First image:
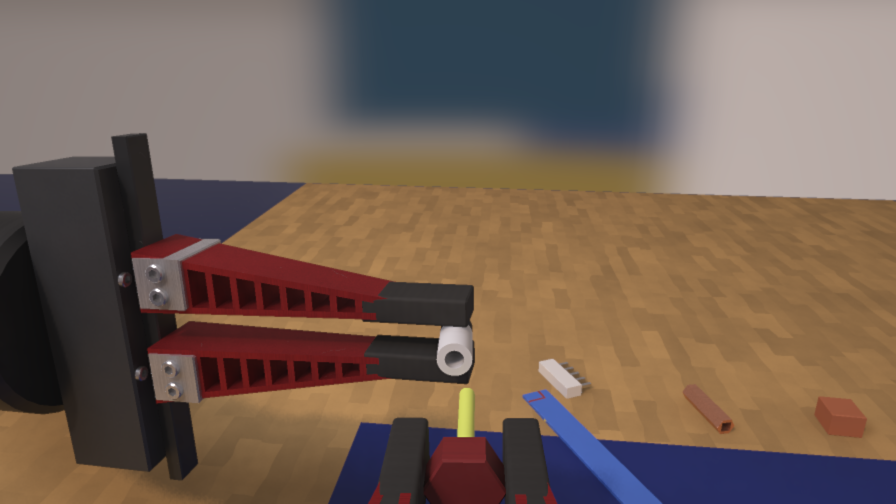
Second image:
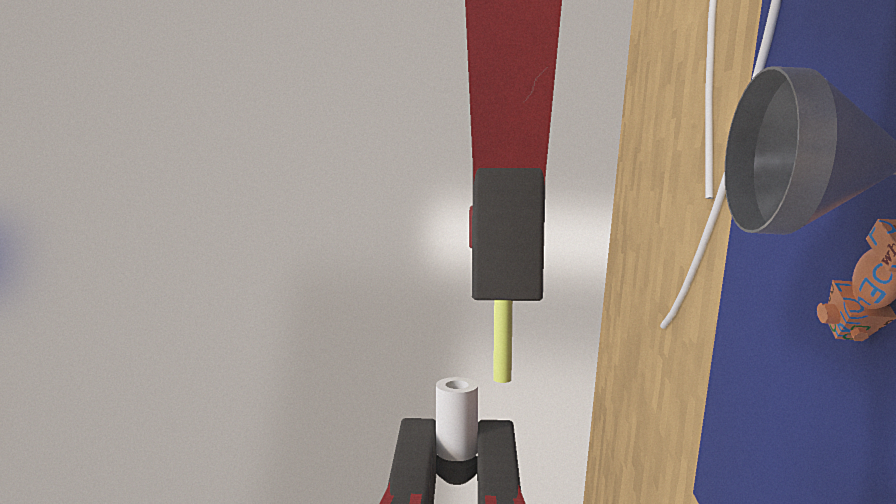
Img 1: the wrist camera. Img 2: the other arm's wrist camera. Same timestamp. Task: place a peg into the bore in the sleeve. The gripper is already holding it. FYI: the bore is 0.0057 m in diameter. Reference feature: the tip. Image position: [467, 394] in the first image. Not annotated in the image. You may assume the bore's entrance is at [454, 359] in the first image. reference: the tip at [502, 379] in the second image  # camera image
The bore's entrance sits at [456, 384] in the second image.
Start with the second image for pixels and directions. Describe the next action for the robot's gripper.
Move the peg 11.1 mm left and 3.6 mm towards the camera. Then push it straight in.
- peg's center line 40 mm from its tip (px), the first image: [464, 485]
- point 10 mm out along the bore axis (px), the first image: [453, 376]
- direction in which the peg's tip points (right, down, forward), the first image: [0.05, -0.27, 0.96]
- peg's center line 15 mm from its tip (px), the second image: [503, 320]
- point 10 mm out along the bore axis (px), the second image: [457, 344]
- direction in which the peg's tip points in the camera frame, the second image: [0.00, 0.99, 0.13]
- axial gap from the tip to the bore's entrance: 0.2 mm
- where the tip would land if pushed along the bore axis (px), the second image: [502, 380]
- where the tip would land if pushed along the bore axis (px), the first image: [467, 394]
